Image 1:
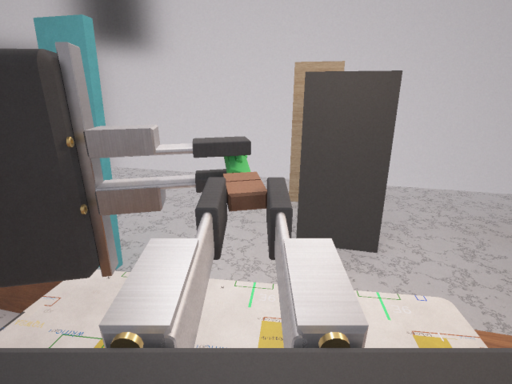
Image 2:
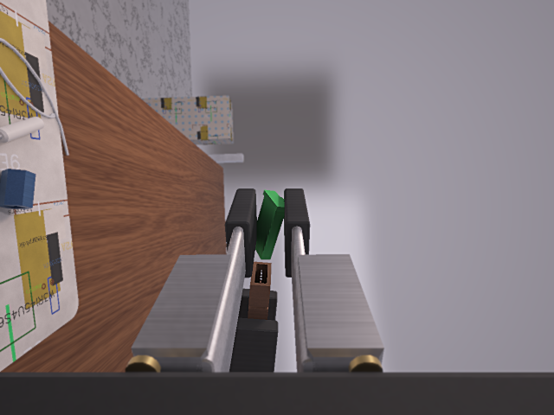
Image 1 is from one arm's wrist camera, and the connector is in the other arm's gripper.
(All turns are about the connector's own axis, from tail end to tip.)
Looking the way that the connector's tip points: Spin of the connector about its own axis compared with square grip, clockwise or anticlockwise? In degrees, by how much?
anticlockwise, 23°
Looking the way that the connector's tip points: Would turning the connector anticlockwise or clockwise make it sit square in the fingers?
clockwise
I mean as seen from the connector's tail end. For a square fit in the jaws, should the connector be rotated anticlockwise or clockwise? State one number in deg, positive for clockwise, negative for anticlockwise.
23
